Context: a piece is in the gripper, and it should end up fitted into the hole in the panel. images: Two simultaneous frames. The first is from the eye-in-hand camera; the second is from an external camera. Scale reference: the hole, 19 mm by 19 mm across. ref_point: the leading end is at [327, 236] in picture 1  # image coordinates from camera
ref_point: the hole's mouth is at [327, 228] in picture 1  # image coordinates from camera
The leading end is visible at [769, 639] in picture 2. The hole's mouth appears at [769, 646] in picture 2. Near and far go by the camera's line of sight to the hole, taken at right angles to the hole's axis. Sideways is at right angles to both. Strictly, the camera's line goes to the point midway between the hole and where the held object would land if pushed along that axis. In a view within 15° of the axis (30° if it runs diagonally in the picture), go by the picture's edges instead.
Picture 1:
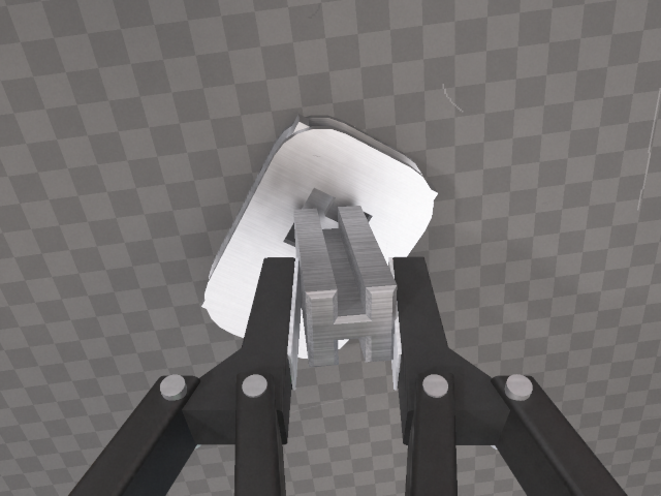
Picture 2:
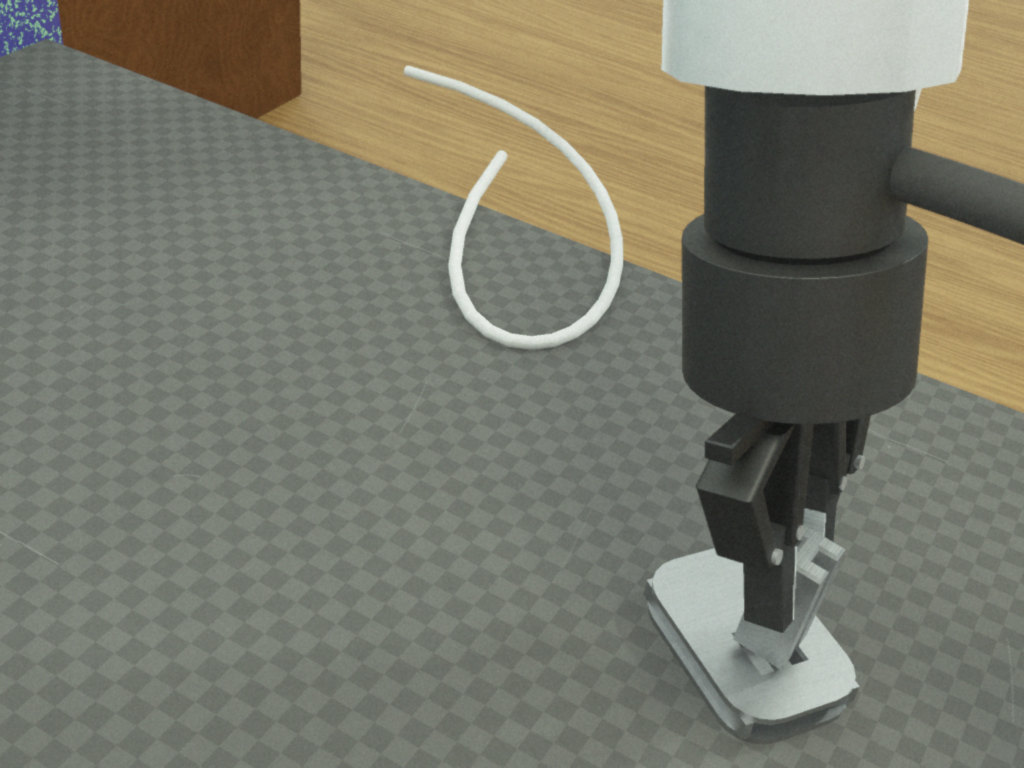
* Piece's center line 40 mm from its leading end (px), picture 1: [347, 311]
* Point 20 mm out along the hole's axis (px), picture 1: [332, 264]
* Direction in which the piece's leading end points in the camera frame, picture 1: [-0.11, -0.42, 0.90]
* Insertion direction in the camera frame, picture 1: [-0.07, -0.49, 0.87]
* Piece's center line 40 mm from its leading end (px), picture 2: [801, 563]
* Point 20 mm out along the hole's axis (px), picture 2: [782, 606]
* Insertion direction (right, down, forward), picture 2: [-0.09, 0.78, 0.62]
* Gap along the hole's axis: 2.7 mm
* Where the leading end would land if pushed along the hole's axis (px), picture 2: [767, 644]
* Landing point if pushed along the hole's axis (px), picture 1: [327, 232]
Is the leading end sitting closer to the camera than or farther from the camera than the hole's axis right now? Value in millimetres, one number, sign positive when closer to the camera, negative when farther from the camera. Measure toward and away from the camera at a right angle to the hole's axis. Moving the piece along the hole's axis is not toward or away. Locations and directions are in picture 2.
-0.4
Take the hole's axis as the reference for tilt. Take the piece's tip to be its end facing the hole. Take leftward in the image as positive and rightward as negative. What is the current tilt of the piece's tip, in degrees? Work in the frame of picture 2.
3°
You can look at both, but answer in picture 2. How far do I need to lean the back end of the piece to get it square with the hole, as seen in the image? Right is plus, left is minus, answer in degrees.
-3°
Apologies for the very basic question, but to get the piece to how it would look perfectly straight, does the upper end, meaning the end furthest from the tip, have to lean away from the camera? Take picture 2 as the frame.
Yes
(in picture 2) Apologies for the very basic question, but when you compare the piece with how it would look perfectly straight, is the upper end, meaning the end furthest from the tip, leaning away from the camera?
No
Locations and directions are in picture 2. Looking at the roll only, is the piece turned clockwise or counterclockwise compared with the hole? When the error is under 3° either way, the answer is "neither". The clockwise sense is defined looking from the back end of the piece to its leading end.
Counterclockwise
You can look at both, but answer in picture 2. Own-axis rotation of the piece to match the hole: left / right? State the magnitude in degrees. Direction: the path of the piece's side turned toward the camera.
Left, 30°
